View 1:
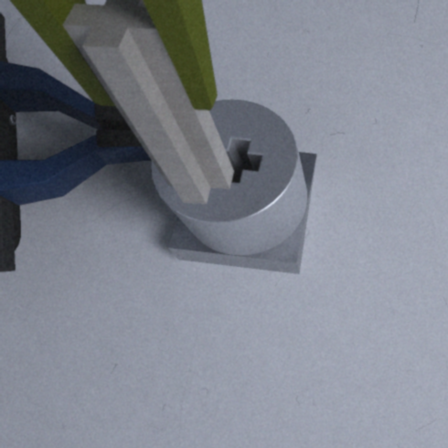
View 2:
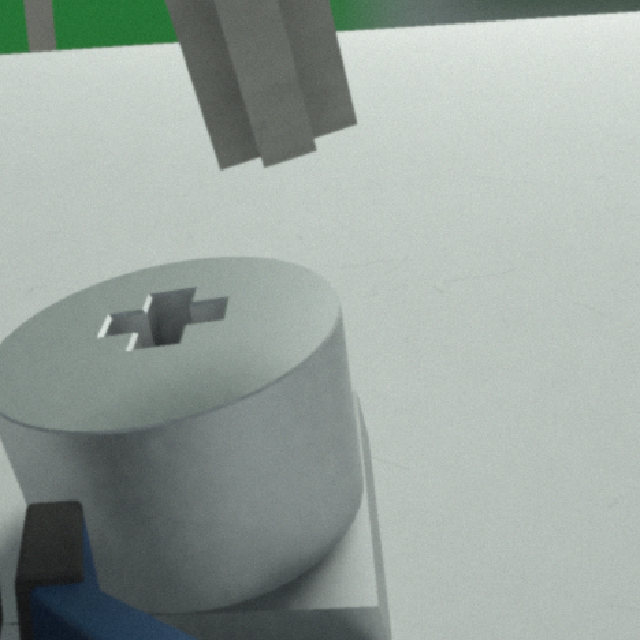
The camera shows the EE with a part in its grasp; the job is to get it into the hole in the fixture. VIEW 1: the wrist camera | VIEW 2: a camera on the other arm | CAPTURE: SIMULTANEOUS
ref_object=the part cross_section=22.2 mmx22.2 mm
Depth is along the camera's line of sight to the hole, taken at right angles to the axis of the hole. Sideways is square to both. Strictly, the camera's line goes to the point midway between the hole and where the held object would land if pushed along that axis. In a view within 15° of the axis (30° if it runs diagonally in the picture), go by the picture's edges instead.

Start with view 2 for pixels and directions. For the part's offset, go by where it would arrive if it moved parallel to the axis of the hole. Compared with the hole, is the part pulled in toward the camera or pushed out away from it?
Pulled in
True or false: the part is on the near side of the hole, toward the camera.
True
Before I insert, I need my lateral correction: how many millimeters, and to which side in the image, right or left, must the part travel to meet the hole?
26.7 mm, left
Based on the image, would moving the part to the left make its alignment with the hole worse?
No
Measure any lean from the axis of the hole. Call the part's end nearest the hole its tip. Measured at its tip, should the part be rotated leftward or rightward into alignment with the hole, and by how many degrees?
Leftward, 7°
